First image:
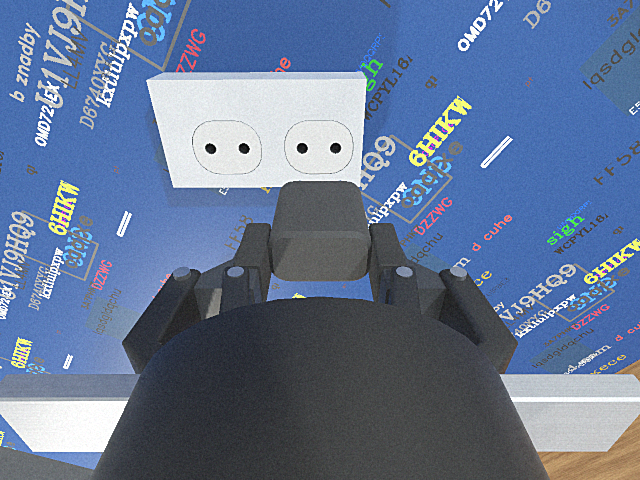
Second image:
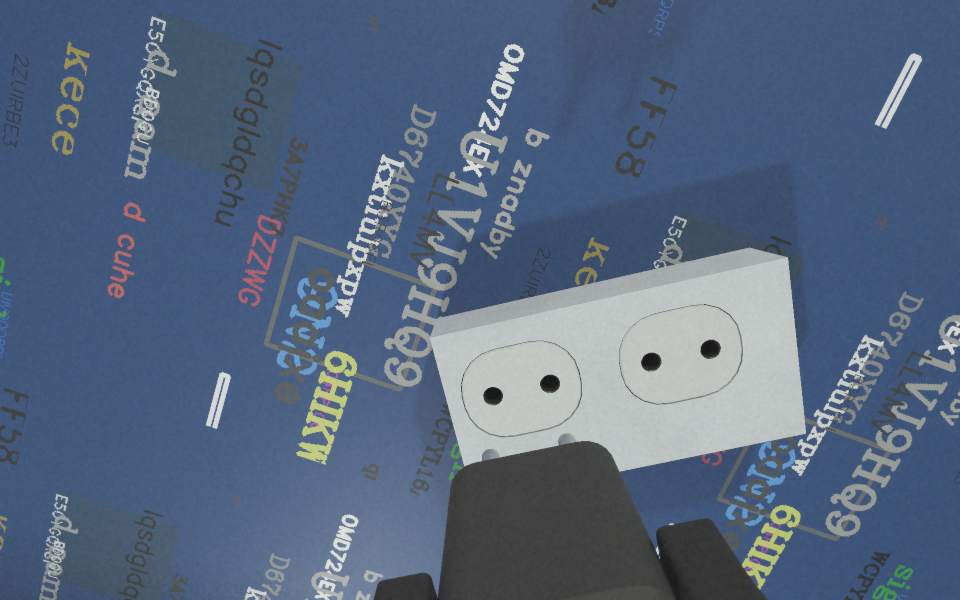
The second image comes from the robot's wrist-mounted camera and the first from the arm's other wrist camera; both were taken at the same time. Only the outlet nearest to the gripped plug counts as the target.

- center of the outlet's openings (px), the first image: [318, 148]
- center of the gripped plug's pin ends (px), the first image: [320, 183]
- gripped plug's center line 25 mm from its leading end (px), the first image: [320, 209]
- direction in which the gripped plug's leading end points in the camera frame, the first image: [0.00, -0.55, 0.83]
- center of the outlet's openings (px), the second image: [521, 390]
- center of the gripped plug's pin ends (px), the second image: [528, 448]
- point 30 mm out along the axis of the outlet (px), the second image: [529, 433]
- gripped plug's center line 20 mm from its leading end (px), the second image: [536, 496]
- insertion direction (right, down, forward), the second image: [0.01, -0.23, 0.97]
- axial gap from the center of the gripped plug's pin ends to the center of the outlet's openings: 0.0423 m
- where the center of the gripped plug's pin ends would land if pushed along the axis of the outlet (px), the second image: [518, 382]
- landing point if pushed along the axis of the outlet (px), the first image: [320, 152]
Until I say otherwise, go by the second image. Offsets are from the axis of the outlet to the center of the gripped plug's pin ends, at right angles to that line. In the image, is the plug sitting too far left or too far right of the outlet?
Left
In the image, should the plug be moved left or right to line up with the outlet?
Right
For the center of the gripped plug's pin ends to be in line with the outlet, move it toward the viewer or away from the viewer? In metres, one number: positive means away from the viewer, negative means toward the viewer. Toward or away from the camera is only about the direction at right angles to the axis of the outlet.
0.0026
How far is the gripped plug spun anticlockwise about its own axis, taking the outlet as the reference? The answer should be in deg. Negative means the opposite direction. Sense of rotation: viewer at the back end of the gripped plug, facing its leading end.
-0.2
